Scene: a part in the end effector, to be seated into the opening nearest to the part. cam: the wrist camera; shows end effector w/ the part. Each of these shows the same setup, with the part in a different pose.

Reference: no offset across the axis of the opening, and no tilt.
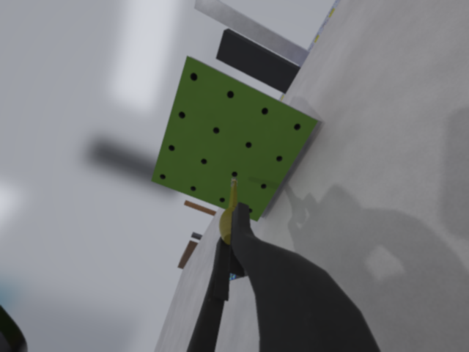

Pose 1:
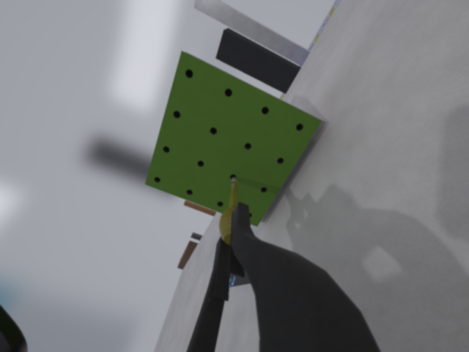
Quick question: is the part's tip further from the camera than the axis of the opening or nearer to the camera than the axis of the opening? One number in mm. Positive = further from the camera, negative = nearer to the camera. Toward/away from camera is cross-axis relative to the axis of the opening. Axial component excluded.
1
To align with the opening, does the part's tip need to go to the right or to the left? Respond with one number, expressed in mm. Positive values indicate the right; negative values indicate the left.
-1
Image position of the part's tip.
(234, 179)

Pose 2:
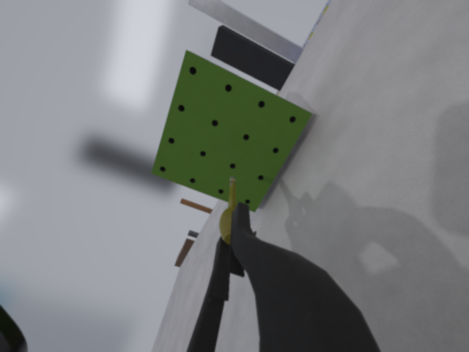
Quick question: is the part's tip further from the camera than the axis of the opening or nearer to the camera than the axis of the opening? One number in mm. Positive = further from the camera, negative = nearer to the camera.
4
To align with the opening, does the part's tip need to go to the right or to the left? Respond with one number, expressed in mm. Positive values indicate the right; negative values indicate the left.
0
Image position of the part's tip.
(232, 178)

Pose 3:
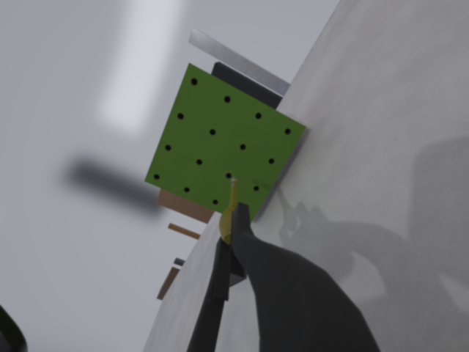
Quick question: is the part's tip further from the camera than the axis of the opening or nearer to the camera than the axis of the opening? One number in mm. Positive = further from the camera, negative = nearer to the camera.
-1
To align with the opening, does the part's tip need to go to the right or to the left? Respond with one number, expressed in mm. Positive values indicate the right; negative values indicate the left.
-4
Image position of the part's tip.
(234, 179)

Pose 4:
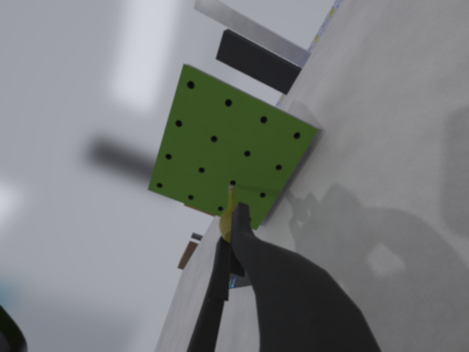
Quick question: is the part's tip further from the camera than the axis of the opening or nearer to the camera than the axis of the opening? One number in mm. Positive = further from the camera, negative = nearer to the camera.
1
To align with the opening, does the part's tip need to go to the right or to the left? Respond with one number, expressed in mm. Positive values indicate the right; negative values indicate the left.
1
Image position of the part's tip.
(231, 187)

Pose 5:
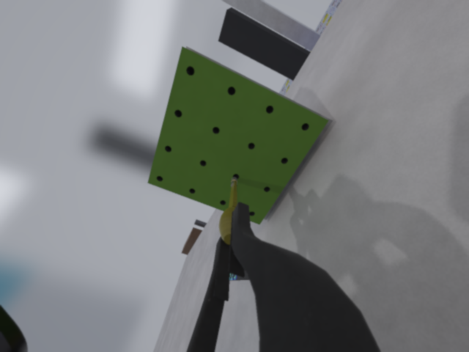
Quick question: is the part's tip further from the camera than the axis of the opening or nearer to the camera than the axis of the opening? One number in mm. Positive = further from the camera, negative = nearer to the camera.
2
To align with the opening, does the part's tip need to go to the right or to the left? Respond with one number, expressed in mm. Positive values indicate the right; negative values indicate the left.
1
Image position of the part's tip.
(234, 179)

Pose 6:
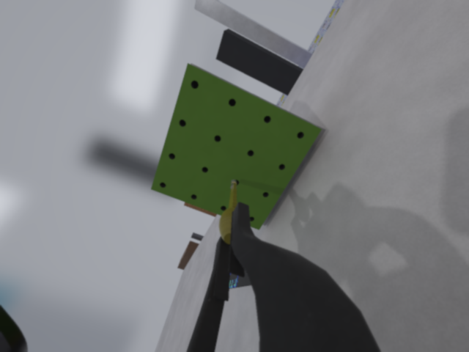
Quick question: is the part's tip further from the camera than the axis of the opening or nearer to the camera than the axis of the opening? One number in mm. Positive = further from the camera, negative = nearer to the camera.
-3
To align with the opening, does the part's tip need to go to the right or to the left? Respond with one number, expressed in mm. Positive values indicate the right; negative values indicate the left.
2
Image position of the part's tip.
(233, 181)

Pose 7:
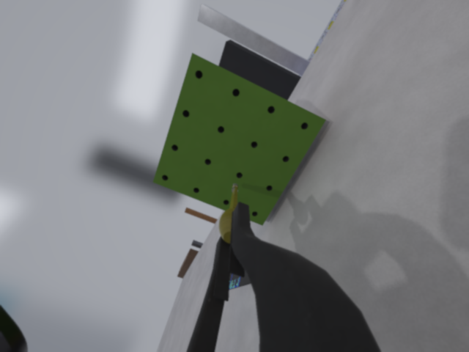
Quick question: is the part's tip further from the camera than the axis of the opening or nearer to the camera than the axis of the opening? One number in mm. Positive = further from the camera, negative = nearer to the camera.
7
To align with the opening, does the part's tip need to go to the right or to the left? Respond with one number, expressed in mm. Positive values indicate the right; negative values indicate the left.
3
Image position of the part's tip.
(235, 185)
